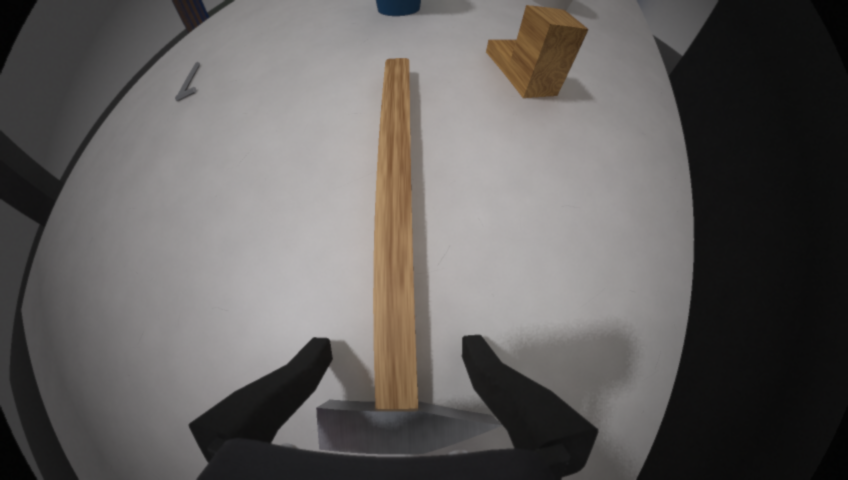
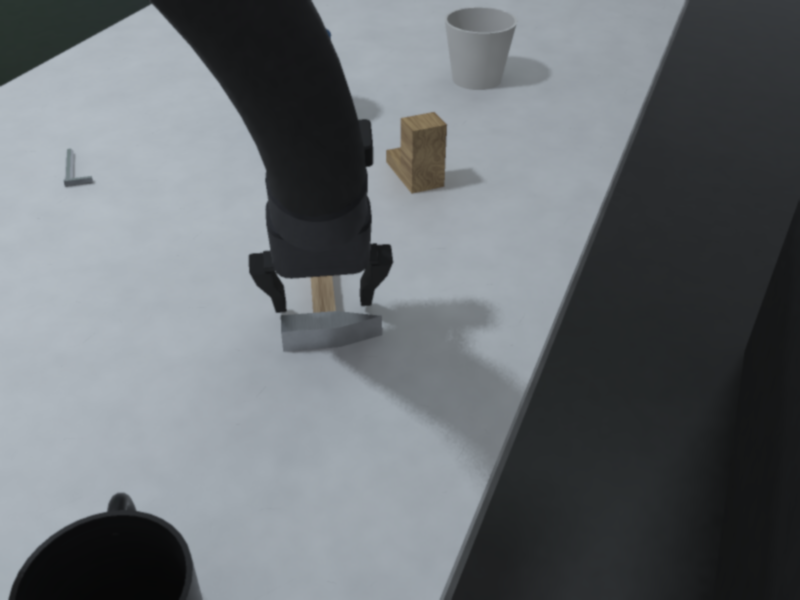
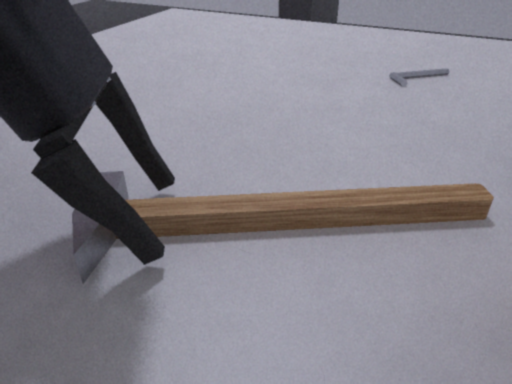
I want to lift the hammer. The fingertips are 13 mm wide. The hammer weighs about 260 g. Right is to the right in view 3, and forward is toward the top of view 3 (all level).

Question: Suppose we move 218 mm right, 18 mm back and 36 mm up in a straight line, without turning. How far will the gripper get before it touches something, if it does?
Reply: All the way
